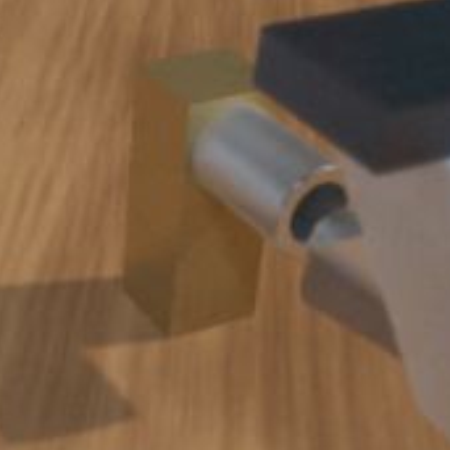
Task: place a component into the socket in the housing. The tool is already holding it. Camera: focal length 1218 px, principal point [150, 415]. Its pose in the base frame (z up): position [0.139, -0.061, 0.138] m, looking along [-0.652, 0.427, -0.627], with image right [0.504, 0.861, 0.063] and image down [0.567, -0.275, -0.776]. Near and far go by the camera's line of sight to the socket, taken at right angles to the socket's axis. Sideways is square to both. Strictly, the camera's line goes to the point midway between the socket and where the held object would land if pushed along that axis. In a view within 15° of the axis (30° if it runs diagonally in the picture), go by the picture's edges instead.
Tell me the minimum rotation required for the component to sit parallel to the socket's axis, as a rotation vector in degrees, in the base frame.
[0, 0, 0]

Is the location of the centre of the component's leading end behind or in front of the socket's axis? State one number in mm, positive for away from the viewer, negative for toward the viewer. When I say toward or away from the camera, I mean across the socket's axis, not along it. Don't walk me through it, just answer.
-21

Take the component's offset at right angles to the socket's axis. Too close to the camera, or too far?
Too close.

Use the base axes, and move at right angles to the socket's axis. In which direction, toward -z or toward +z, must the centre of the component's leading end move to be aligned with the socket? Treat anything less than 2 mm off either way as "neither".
-z

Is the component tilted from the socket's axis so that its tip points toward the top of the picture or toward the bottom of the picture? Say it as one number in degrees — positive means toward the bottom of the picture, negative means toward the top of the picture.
0

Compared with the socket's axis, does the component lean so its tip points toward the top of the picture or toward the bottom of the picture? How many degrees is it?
0°

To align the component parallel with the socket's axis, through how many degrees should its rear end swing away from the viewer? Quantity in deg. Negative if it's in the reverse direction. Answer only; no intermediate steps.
0

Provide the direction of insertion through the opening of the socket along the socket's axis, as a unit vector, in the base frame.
[-1.00, 0.00, 0.00]
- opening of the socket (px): [318, 214]
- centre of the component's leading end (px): [335, 238]
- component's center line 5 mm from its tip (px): [357, 255]
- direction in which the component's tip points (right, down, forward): [-0.50, -0.57, 0.65]
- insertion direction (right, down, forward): [-0.50, -0.57, 0.65]
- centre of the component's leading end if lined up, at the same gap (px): [410, 284]
